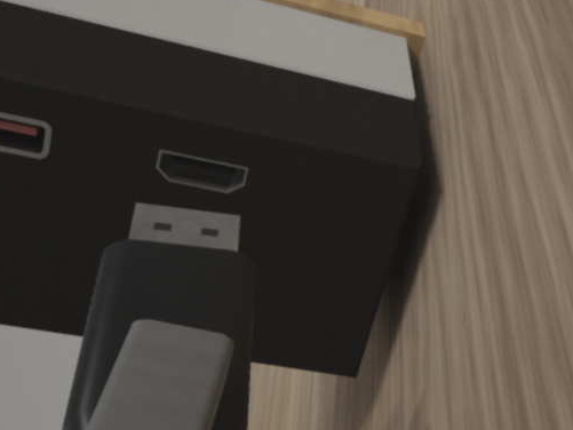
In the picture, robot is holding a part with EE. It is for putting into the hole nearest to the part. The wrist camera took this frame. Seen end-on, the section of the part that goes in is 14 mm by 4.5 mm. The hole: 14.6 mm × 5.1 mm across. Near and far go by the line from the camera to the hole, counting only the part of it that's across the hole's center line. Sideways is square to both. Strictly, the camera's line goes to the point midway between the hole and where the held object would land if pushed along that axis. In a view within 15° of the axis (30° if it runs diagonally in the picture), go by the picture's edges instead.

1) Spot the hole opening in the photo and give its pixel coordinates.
[201, 173]
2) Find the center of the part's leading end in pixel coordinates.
[187, 219]
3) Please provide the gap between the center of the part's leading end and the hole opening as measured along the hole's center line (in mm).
31.9 mm
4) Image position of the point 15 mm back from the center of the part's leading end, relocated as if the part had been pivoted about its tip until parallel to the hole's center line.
[166, 276]
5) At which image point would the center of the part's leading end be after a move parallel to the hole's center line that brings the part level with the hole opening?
[219, 131]
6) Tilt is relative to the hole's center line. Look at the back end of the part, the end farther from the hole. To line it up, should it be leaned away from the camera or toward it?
Toward it
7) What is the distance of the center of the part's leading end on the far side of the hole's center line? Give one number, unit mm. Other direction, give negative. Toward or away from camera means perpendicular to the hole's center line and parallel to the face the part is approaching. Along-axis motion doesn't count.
-8.7
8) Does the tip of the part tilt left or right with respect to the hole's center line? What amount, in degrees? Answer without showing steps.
Left, 8°
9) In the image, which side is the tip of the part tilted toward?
Left
